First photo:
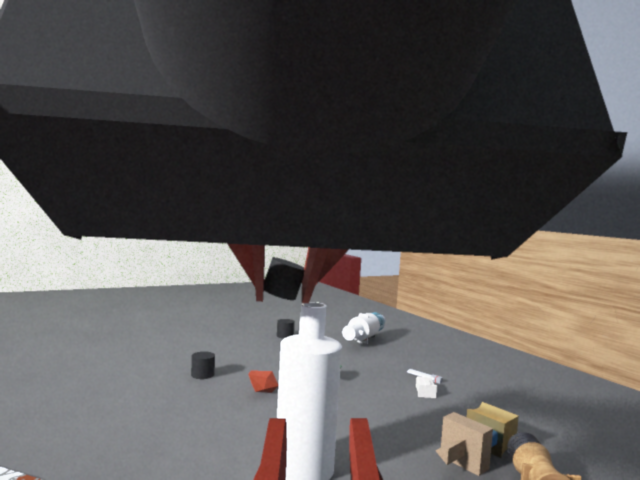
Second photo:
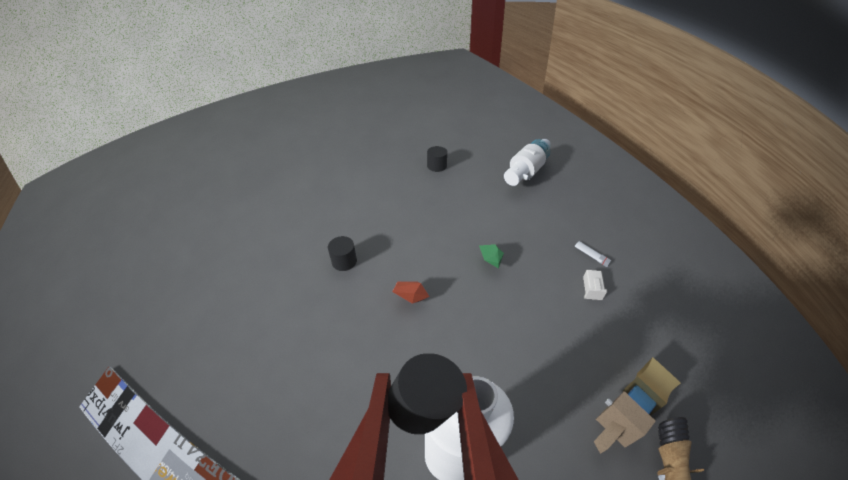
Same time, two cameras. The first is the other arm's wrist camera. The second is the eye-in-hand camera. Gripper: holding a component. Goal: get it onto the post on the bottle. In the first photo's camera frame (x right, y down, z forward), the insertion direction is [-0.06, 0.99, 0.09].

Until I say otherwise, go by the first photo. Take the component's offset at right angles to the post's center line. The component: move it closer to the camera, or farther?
Farther

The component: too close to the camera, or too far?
Too close

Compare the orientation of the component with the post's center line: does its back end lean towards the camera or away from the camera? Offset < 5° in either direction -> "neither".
neither

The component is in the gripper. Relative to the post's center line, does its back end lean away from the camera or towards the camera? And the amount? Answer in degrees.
0°

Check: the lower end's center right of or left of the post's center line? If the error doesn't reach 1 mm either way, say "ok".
left
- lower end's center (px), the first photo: (278, 293)
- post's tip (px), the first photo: (313, 304)
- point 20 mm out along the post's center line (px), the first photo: (316, 265)
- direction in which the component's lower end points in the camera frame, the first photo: [-0.33, 0.94, 0.07]
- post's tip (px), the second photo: (477, 395)
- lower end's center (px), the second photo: (416, 405)
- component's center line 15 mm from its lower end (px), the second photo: (432, 386)
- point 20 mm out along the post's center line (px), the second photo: (486, 366)
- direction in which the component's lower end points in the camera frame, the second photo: [-0.28, 0.66, 0.70]
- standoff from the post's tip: 5.8 mm
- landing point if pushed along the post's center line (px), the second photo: (416, 411)
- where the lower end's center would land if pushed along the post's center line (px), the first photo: (278, 305)

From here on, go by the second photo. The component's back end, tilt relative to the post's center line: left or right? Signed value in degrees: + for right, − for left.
16

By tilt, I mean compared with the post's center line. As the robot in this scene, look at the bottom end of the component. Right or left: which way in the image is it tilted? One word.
left

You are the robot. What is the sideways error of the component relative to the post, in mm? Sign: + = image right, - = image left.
-16.7 mm

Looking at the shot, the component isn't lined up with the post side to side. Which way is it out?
Left
